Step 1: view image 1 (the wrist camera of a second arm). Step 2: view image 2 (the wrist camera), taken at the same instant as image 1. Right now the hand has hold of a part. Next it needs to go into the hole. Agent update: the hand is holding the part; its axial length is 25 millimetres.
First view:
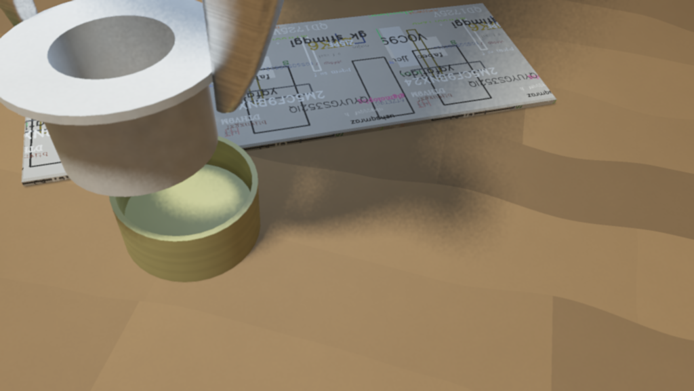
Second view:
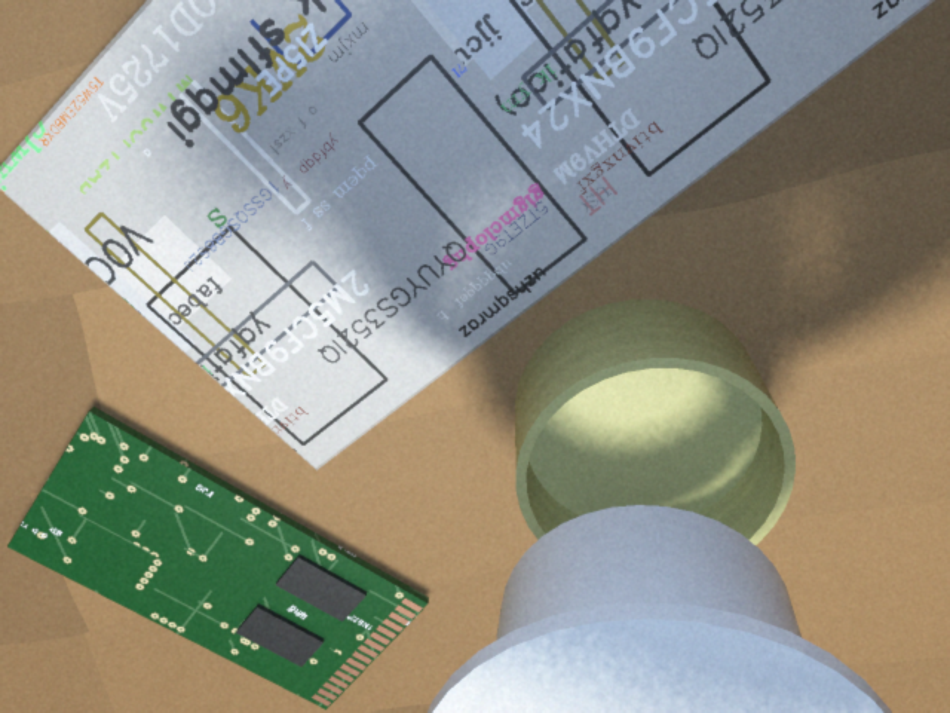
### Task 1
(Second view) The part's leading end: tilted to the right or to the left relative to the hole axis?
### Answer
Right
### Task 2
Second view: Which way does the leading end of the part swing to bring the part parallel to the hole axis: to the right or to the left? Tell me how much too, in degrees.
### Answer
Left, 4.6°
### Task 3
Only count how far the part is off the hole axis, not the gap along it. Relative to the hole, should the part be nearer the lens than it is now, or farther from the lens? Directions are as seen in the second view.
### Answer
Nearer
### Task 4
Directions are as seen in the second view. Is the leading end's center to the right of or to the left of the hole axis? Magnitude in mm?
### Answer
Left, 5 mm
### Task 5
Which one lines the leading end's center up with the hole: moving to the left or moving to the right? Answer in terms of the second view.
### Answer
Right
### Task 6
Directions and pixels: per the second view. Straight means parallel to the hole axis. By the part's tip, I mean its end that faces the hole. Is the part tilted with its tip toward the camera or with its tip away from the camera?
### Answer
It's tilted 4.5° with its tip away from the camera.
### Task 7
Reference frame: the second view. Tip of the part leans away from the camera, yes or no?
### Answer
Yes
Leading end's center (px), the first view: (142, 143)
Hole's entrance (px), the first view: (184, 182)
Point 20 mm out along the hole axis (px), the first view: (173, 124)
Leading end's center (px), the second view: (643, 625)
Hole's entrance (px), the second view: (653, 480)
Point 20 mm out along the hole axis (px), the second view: (680, 585)
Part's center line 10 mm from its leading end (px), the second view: (647, 690)
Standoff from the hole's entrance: 19 mm
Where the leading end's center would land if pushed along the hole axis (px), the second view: (624, 524)
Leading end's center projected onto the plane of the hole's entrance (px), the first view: (156, 197)
